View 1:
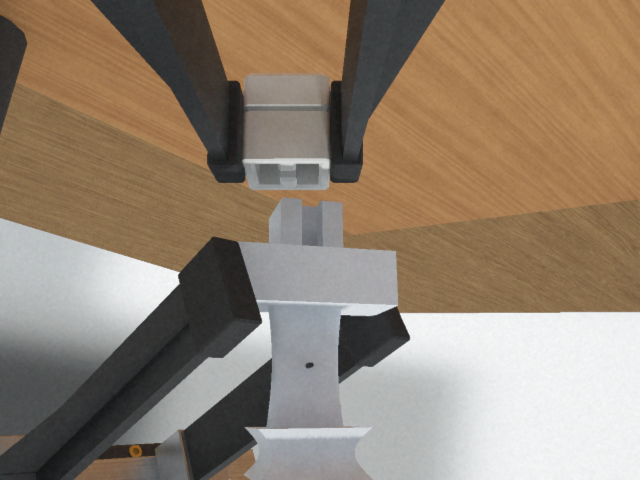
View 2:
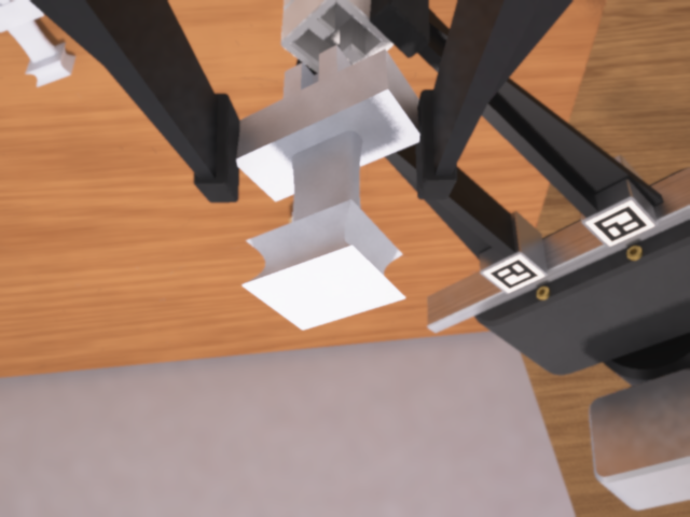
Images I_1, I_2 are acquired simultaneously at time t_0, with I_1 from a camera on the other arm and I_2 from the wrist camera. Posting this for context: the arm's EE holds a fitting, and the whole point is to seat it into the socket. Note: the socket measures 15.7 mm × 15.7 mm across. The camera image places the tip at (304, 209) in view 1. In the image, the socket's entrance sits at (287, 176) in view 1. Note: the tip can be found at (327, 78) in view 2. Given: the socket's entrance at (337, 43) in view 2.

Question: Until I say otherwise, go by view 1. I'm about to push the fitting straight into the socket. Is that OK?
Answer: Not yet. Turn the fitting 15° counterclockwise, as seen from its back end. Shift the fitting 4.2 mm left and 0.7 mm away from the camera. Then slide it straight in.
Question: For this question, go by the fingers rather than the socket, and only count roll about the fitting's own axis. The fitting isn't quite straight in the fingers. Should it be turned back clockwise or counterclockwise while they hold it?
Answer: It should be turned back clockwise, 30 degrees.
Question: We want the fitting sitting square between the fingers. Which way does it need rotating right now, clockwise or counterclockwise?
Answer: It needs rotating clockwise, by 30°.
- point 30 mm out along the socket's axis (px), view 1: (286, 293)
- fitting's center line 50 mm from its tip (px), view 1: (305, 418)
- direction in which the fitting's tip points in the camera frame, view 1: [-0.01, -0.96, 0.26]
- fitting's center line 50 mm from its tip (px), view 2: (325, 240)
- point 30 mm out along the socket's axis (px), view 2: (337, 127)
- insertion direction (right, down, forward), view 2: [0.00, -0.82, 0.57]
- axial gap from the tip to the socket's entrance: 8.8 mm
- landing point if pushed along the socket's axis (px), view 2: (327, 55)
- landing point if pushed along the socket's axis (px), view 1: (304, 175)
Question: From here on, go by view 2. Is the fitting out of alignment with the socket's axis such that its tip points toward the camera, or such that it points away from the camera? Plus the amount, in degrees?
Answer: 0°
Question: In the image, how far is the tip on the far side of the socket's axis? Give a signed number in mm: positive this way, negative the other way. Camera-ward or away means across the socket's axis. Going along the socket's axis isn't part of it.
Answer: 3.5
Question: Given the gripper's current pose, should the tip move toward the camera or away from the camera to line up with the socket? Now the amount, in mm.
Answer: toward, 3.5 mm
